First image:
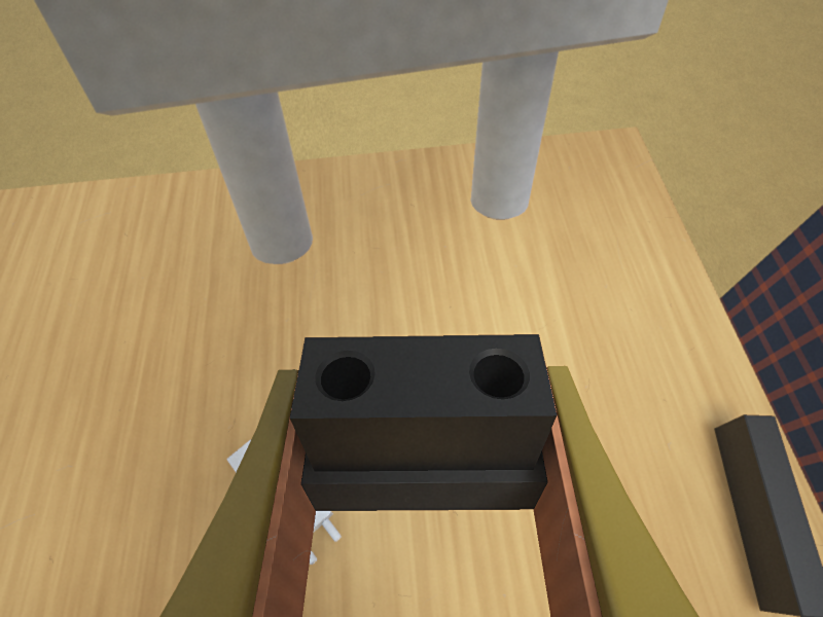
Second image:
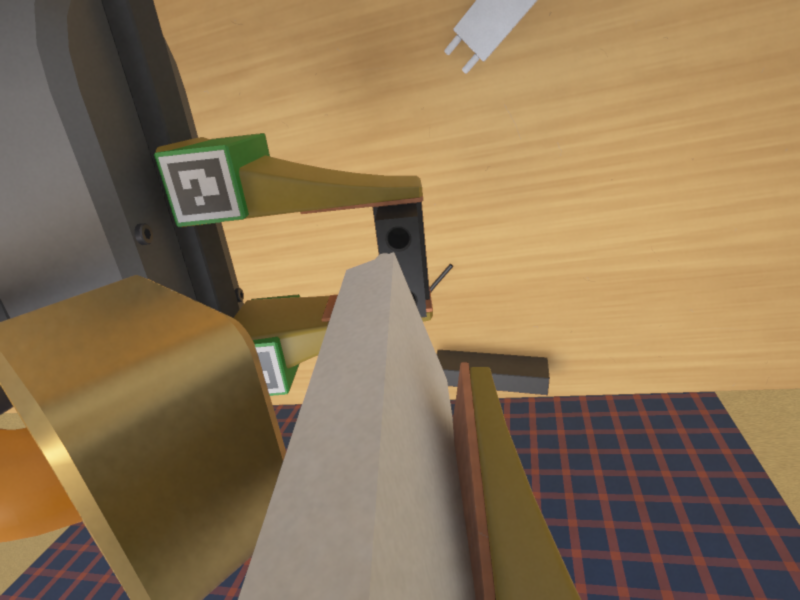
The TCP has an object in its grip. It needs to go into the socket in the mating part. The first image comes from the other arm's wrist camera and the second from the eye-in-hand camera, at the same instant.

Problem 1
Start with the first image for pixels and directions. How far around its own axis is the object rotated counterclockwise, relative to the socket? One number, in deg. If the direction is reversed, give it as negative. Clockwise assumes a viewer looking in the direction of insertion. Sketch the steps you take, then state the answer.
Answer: Across its tip, its midline runs from (254, 254) to (523, 202)
Matched to the socket, that would run from (257, 230) to (534, 224)
So it's rolled about 15° counterclockwise
Answer: 15

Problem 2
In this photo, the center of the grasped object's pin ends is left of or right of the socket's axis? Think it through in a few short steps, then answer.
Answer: Tip at (395, 227), socket at (421, 373)
Gap along the axis ≈ 20.2 mm
Pushed straight in, it lands at (404, 374)
Its miss has a component of 17.2 px left
Scale that way ≈ 9.33 px/mm
Offset = 17.2 / 9.33 = 1.8 mm
Answer: left

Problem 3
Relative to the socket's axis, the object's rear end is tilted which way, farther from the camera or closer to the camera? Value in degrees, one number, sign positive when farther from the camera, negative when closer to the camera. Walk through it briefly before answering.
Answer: If it were straight, the object would be seen about 50° from end-on
It's seen about 50° from end-on
Its rear end leans 50 - 50 = 0°
Answer: 0

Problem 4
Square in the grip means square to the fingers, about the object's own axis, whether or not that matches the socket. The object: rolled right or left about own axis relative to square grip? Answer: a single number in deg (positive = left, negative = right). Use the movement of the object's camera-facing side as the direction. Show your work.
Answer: Across its tip, its midline runs from (254, 254) to (523, 202)
Square in the fingers, that would run from (260, 222) to (535, 232)
So it's rolled about 20° right
Answer: -20
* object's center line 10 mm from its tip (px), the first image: (386, 94)
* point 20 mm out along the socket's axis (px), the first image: (419, 228)
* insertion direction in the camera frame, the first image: [0.03, 0.65, 0.76]
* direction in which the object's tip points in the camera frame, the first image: [0.03, 0.65, 0.76]
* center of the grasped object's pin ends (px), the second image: (400, 297)
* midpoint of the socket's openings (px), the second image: (402, 271)
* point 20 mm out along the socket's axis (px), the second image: (401, 305)
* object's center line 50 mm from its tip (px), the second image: (395, 488)
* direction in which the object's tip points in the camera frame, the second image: [0.01, -0.42, 0.91]
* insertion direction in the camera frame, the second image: [0.01, -0.42, 0.91]
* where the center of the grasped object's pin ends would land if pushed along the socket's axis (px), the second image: (401, 264)
